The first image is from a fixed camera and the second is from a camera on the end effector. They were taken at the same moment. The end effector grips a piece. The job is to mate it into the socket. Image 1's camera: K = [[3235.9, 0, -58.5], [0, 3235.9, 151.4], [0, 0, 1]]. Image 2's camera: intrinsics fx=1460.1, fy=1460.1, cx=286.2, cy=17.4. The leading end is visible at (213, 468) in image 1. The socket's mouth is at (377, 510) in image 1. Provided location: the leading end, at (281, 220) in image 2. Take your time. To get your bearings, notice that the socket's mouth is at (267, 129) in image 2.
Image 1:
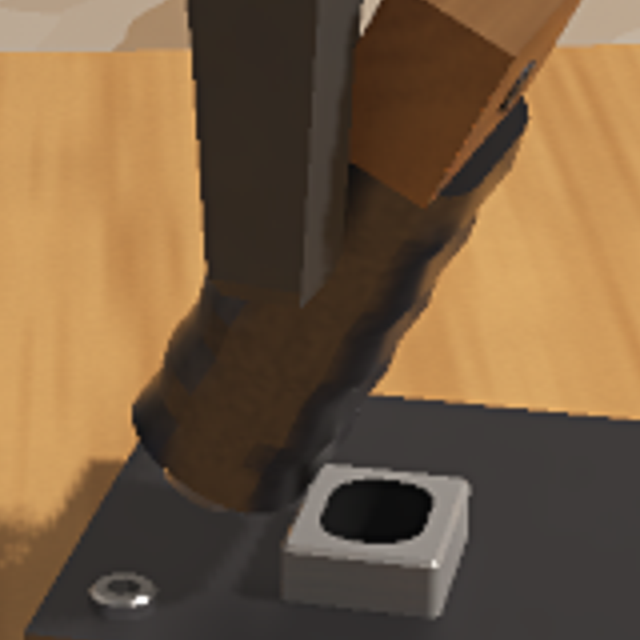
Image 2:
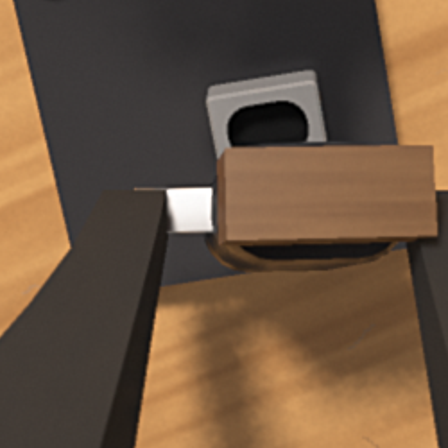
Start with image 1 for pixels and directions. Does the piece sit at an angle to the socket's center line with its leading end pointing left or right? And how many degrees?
left, 23°

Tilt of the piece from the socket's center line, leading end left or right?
left

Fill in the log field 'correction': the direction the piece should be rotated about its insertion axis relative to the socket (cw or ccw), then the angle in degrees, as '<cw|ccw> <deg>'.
ccw 10

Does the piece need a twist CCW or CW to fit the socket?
It needs a 10° twist CCW.

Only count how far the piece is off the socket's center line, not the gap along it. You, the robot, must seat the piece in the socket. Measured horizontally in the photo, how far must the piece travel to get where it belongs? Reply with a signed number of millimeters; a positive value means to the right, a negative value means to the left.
+11.3 mm

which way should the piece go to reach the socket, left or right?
right

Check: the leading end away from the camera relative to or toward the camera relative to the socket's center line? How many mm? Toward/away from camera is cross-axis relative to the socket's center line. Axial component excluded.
away, 2.5 mm

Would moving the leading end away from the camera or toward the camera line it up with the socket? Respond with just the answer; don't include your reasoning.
toward

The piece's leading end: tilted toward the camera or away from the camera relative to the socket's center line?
away
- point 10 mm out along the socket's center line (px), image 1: (379, 376)
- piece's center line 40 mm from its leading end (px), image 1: (465, 33)
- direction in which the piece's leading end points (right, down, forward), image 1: [-0.34, 0.74, 0.58]
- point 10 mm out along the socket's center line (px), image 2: (267, 160)
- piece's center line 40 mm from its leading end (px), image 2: (322, 196)
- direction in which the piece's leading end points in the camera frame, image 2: [-0.11, 0.19, 0.98]
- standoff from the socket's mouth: 1.7 mm
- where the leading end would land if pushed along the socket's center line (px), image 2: (281, 214)
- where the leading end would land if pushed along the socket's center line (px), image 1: (213, 491)

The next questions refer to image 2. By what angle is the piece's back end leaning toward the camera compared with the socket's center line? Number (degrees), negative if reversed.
28

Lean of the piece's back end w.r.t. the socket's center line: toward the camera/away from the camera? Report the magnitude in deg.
toward, 28°

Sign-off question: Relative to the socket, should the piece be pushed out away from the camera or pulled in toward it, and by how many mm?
In toward the camera, 11.4 mm
